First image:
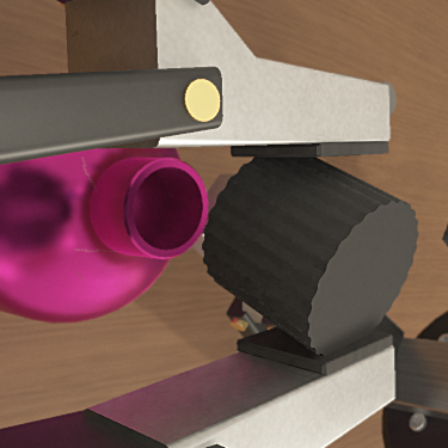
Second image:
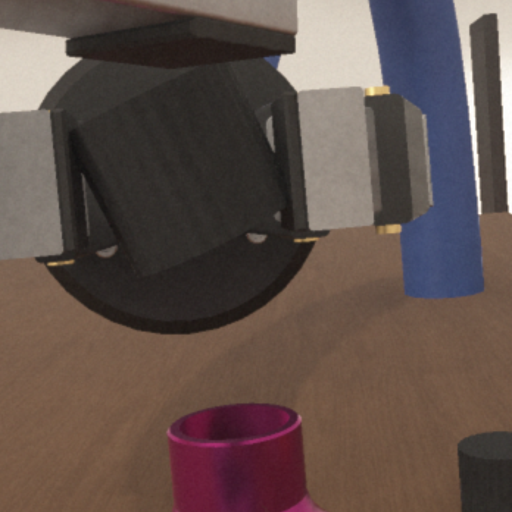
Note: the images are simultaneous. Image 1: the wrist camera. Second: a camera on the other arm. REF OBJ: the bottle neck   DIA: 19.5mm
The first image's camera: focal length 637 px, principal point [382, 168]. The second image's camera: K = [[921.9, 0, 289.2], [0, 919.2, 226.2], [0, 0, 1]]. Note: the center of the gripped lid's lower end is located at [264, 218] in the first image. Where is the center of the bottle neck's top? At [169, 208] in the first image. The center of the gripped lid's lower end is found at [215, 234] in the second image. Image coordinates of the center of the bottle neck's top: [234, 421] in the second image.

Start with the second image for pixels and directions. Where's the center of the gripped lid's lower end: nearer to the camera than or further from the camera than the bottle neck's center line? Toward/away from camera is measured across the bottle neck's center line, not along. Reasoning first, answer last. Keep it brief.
The second image: leading end at [215, 234], bottle neck at [234, 421]
The first image: leading end at [264, 218], bottle neck at [169, 208]
Let g be the gap along the axis, d the offset away from the second image's camera, and s the offset to the right in the second image
s ≈ -0.3 mm
In the second image it looks 26.8 mm out along the axis: 0.96 g + 0.29 d = 26.8
In the first image it looks 15.0 mm out along the axis: 0.61 g - 0.79 d - 0.09 s = 15.0
Solving: g = 27.3 mm, d = 2.1 mm
=> Further

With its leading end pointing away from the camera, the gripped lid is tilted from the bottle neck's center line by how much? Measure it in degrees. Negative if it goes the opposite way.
2

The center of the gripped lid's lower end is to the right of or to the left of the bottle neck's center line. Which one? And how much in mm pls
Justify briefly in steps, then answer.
Leading end at [215, 234], bottle neck at [234, 421]
Gap along the axis ≈ 27.3 mm
Pushed straight on, it lands at [232, 417]
Its miss has a component of 1.8 px to the left
Scale that way ≈ 6.85 px/mm
Offset = 1.8 / 6.85 = 0.3 mm
=> 0.3 mm left
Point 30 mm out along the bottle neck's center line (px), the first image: [285, 216]
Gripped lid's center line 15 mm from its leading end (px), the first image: [332, 258]
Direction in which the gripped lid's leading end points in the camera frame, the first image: [-0.78, -0.38, 0.49]
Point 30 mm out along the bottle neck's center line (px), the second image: [216, 217]
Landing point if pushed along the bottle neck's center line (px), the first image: [160, 210]

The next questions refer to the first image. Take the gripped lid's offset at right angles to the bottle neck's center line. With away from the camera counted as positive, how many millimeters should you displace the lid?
2.0 mm

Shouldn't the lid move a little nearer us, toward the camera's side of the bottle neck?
No
